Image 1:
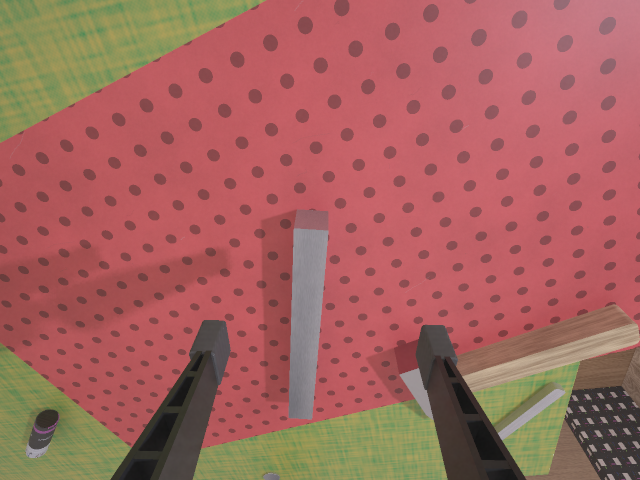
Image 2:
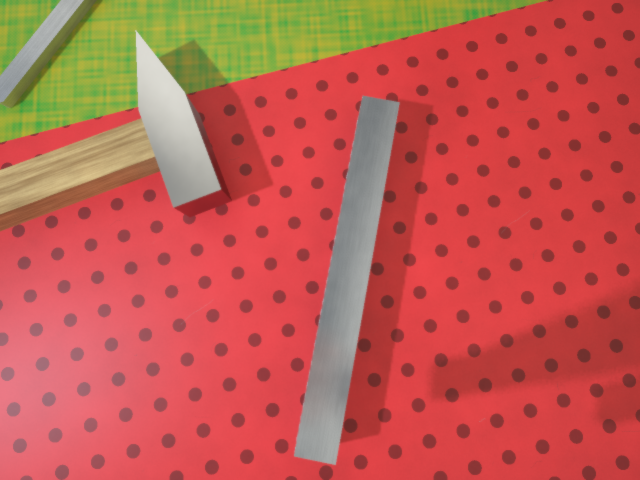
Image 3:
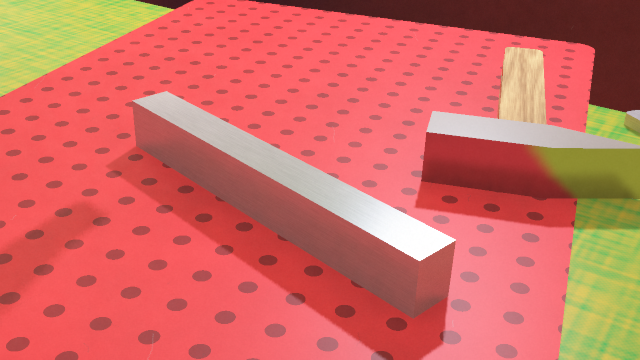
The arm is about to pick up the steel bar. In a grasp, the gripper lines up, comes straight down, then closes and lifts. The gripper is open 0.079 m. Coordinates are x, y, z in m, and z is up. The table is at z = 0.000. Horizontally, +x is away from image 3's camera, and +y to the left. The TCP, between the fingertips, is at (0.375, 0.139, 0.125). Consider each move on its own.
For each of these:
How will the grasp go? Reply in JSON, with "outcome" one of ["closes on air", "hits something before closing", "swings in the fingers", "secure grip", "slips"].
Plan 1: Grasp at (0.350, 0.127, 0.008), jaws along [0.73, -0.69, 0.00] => {"outcome": "swings in the fingers"}
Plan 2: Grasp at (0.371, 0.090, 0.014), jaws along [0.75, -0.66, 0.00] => {"outcome": "hits something before closing"}
